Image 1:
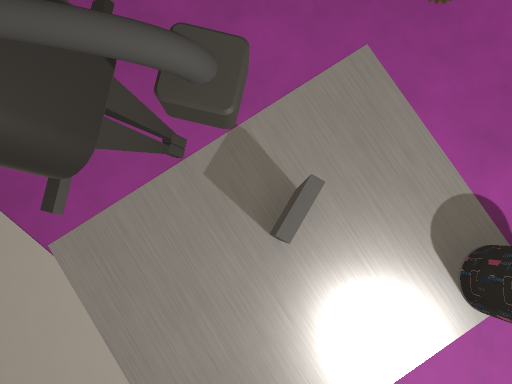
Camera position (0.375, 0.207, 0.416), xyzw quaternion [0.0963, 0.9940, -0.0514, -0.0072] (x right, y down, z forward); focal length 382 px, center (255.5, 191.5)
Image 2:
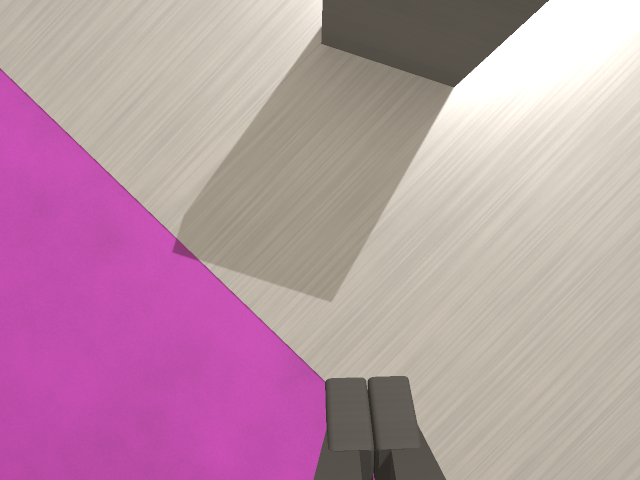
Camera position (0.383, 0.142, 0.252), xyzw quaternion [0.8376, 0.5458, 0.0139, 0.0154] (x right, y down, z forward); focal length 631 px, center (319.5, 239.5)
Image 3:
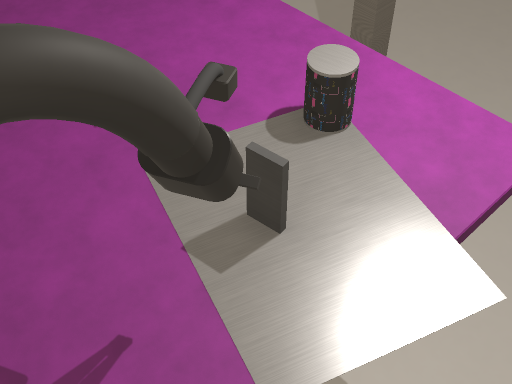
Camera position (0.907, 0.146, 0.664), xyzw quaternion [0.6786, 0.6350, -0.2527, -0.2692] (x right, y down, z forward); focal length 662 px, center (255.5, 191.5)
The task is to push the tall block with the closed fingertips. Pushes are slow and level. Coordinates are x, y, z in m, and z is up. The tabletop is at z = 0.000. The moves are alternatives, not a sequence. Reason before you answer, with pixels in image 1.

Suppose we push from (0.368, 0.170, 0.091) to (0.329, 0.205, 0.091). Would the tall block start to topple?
Center of mass: (292, 212)
Path: (254, 188) to (307, 219)
The push is 0.091 m up, and the edge of the base is 0.006 m past the center of mass.
Tipping takes table friction over about 0.1, and most tables have more.
Answer: Yes.

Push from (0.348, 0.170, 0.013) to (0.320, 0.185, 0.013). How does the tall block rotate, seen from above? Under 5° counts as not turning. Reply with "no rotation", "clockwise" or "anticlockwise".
Center of mass: (292, 212)
Path: (272, 193) to (301, 201)
Looking along the push, its line passes 0.017 m left of the center of mass.
Pushing on the left turns it clockwise.
Answer: clockwise

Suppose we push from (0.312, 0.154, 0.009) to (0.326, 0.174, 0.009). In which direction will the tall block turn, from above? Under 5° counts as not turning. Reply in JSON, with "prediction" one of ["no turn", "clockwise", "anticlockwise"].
Center of mass: (292, 212)
Path: (302, 172) to (293, 192)
Looking along the push, its line passes 0.004 m right of the center of mass.
That leaves almost no lever to turn it.
Answer: {"prediction": "no turn"}
